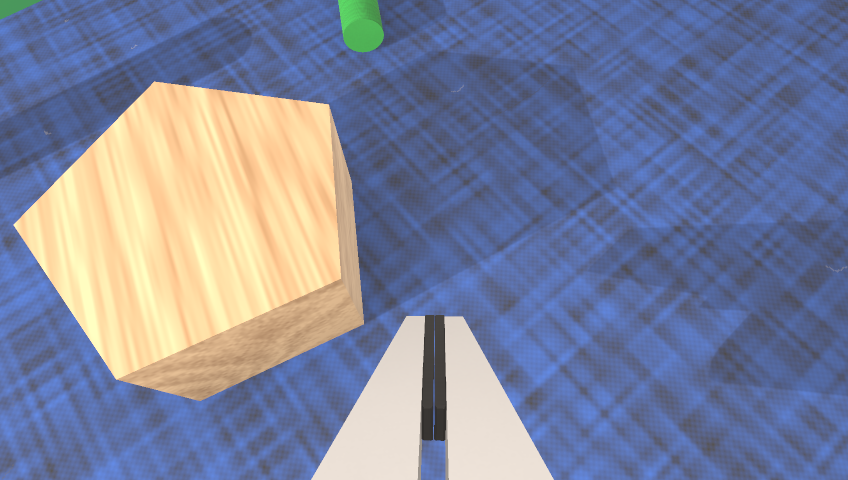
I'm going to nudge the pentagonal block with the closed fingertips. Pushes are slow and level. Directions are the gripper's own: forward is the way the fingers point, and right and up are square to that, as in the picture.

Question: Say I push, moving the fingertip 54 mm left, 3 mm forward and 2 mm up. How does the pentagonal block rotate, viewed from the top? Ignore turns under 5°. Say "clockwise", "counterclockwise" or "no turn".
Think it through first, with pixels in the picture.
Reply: The push goes from (434, 329) to (219, 312).
In the picture, it goes mostly left.
The center of mass is at (224, 236). Projected to the push's height, it's at (210, 220).
The push's line passes below the center of mass.
Pushing left, below the center of mass, turns it clockwise.
Answer: clockwise
